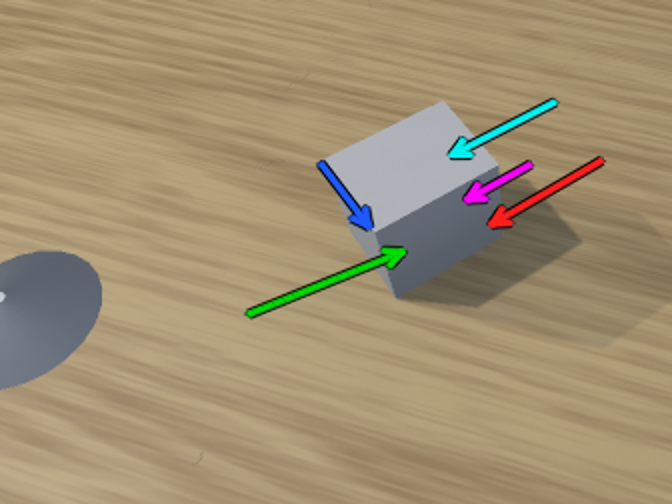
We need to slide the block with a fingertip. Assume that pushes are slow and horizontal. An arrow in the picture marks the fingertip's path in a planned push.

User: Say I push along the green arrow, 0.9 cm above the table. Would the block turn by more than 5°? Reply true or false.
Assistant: true
